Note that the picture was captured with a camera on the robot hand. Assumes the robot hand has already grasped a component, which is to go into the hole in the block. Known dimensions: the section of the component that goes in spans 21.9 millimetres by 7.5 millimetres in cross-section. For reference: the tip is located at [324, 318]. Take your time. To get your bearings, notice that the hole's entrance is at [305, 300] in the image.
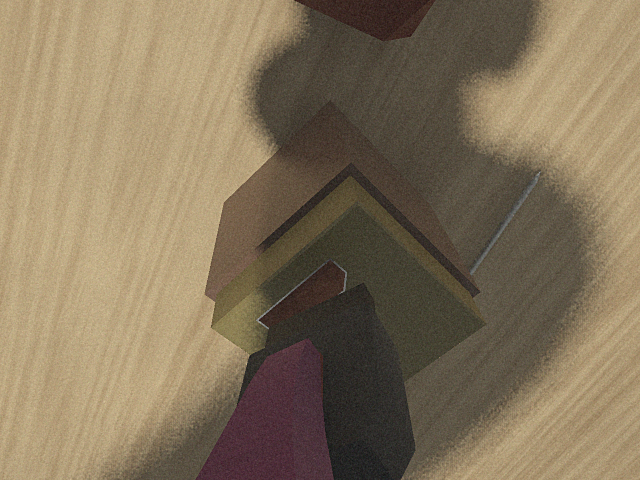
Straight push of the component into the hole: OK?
No. Swing the component's tail end 5° right and 6° away from the camera, pivoting on its tip. Twist it 14° counterclockwise, as seen from its tail end. Shift the component 3.6 mm left and 2.9 mm away from the camera. Then guide it straight in.
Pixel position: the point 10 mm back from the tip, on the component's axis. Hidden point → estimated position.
[323, 348]
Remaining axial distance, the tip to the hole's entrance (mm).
10.3 mm
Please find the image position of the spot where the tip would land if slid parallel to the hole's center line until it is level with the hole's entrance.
[320, 288]
